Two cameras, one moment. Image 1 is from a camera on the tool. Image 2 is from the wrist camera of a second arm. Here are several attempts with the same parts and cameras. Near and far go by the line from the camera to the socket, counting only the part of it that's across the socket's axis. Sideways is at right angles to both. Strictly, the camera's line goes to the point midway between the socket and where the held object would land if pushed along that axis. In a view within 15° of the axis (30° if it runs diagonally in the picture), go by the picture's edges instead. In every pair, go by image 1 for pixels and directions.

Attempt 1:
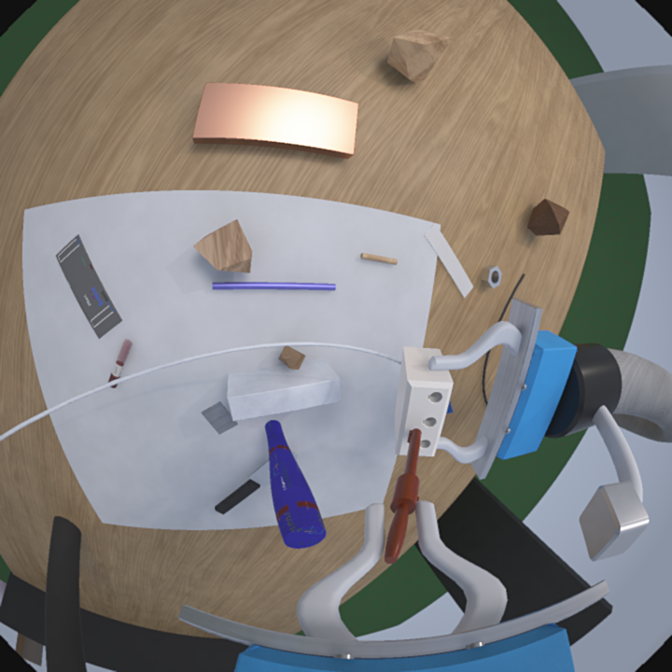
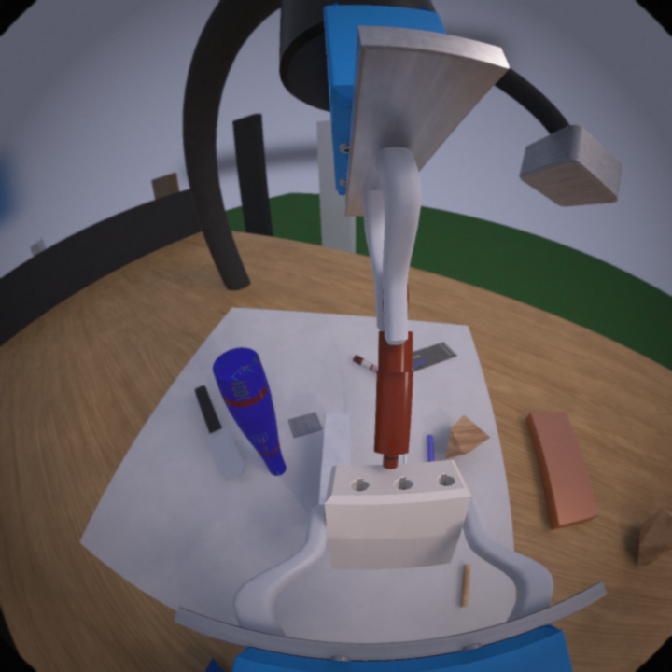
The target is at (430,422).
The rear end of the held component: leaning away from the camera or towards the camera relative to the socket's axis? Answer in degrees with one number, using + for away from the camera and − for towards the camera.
-5
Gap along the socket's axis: 3.5 mm

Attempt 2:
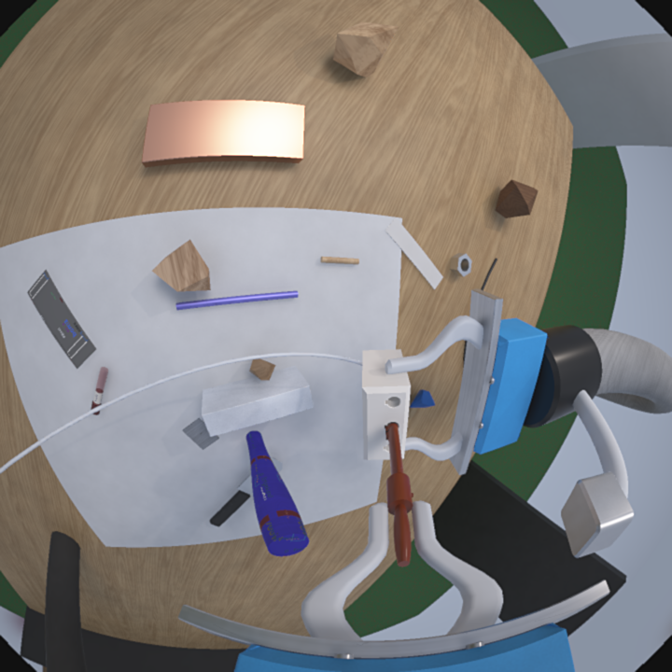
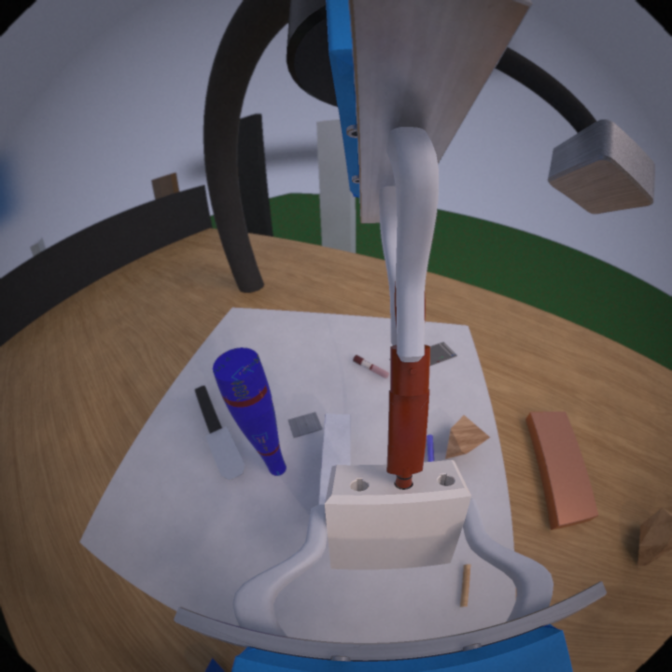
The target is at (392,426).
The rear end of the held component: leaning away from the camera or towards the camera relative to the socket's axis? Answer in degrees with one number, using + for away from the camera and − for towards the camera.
0
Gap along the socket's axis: 0.2 mm

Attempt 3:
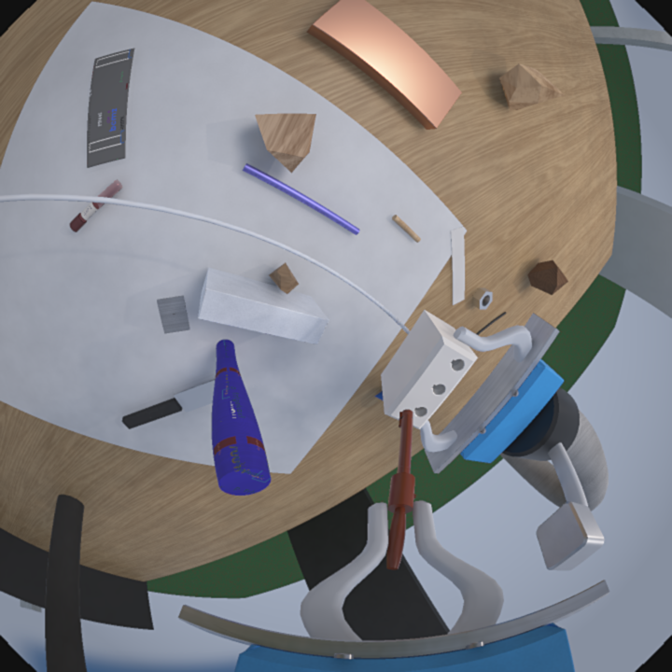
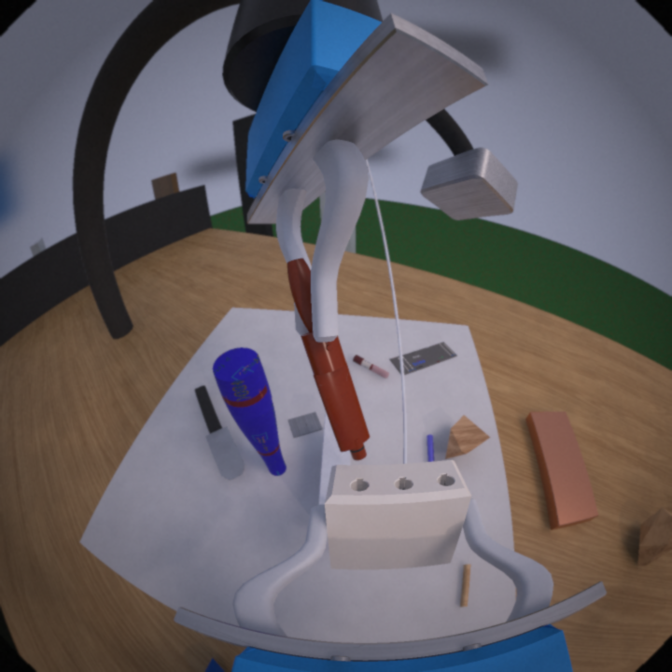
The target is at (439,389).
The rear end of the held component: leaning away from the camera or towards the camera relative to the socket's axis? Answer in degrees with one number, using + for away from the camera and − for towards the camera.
10
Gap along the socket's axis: 6.5 mm

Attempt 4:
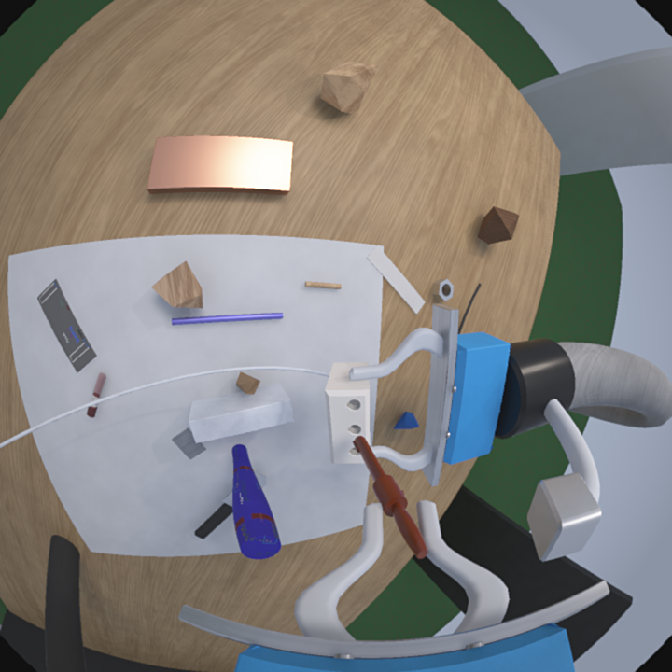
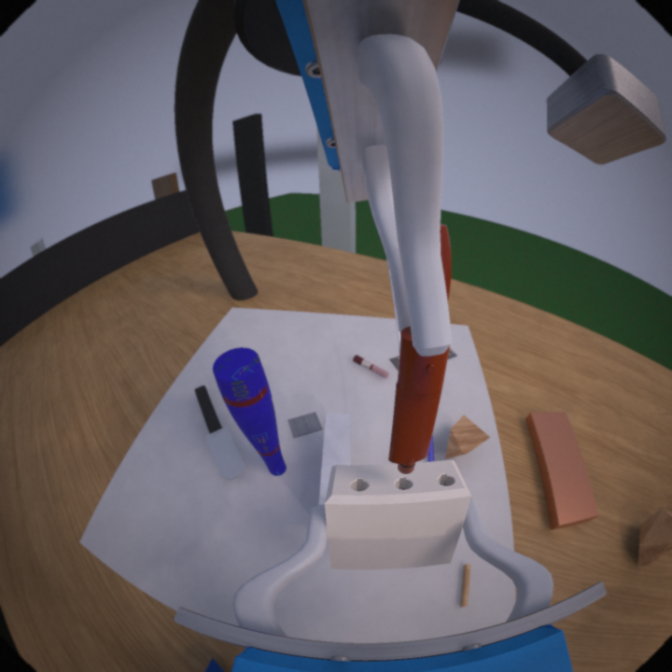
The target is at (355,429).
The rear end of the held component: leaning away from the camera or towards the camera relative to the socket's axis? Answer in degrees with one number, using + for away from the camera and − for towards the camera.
-2
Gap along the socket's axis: 9.5 mm
